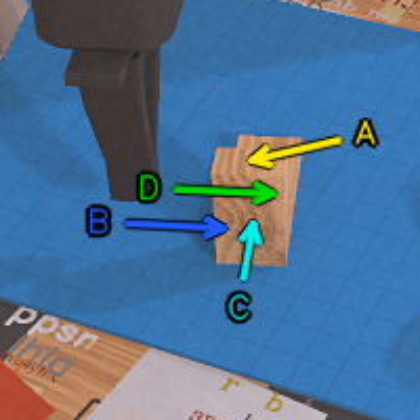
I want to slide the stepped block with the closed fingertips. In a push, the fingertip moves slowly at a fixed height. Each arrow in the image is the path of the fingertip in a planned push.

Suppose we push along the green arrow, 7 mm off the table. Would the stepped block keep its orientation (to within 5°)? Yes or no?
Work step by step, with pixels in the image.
The push goes from (176, 189) to (272, 193).
In the image, it goes mostly right.
The center of mass is at (256, 198). Projected to the push's height, it's at (257, 216).
The push's line passes above the center of mass.
Pushing right, above the center of mass, turns it clockwise.
Answer: No
